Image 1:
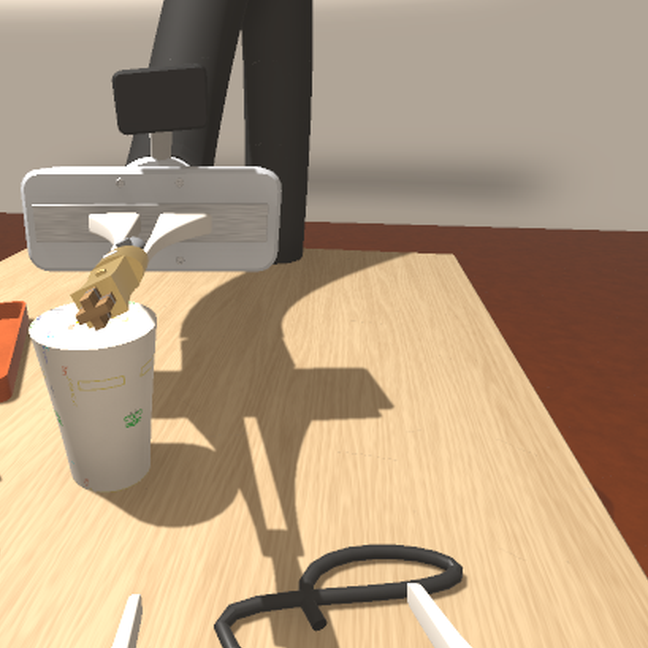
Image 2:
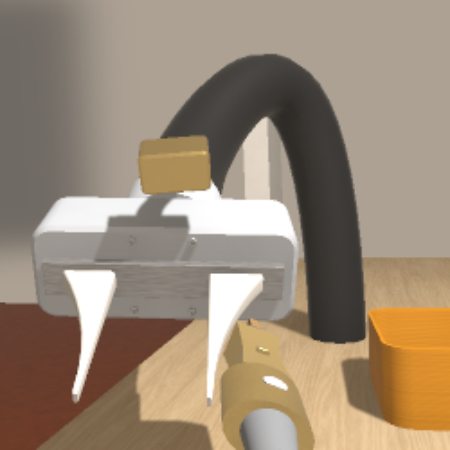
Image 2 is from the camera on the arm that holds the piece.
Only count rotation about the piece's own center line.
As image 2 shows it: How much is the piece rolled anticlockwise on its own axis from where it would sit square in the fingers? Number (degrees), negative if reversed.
-25
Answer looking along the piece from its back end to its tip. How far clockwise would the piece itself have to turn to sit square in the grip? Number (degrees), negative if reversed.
-25
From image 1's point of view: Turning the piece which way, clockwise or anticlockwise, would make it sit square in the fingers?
Clockwise
